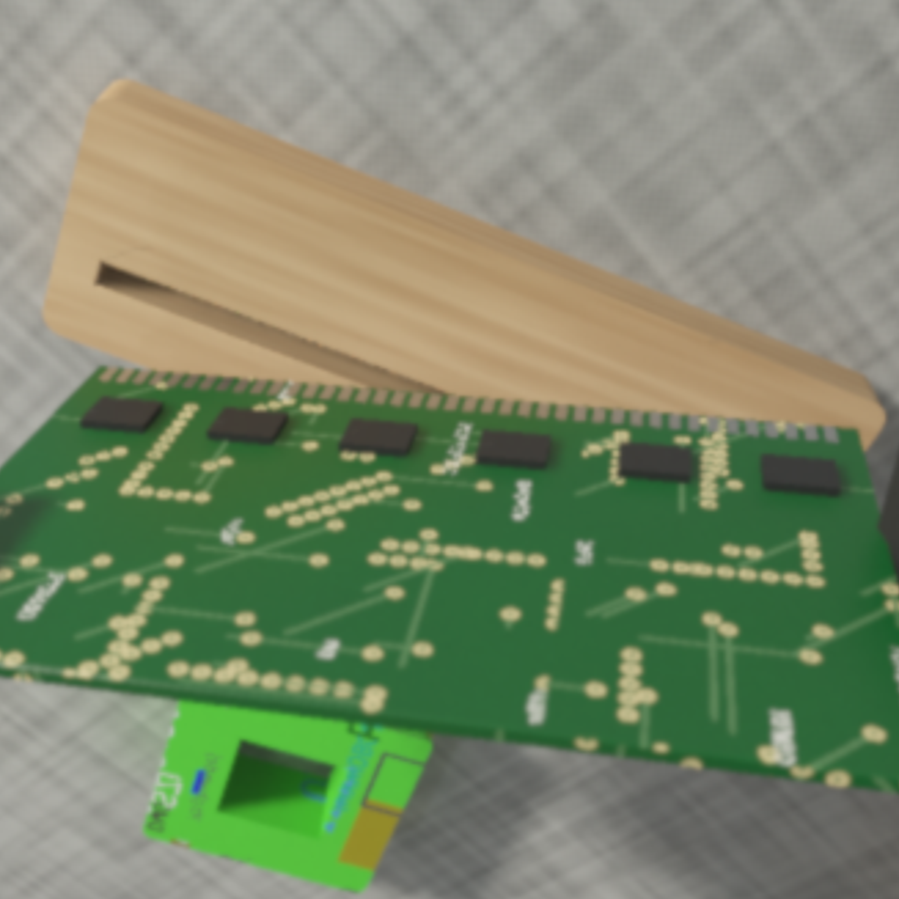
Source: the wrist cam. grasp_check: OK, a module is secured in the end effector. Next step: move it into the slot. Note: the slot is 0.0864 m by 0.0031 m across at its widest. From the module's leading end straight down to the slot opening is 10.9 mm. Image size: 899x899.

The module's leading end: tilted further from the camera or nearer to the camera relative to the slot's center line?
Further
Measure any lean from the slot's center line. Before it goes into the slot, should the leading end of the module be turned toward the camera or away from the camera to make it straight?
toward
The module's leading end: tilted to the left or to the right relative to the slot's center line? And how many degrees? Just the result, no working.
7 degrees right
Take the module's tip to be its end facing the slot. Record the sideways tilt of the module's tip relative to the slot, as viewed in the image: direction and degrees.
Right, 7°
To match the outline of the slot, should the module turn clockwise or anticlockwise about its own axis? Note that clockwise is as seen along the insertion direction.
Clockwise
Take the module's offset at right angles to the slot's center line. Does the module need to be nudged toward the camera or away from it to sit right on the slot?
Away from it
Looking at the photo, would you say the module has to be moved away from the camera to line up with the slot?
Yes
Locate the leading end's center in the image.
[459, 401]
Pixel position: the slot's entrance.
[441, 403]
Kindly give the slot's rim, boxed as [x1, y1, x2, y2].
[100, 264, 759, 530]
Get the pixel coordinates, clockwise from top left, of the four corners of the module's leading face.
[116, 366], [838, 425], [835, 439], [117, 379]
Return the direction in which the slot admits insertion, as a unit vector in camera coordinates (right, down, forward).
[0.09, -0.59, 0.80]
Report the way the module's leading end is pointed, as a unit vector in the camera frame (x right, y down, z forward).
[0.20, -0.53, 0.83]
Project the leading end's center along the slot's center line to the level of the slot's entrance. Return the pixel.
[462, 356]
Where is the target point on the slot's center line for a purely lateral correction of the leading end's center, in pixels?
[436, 450]
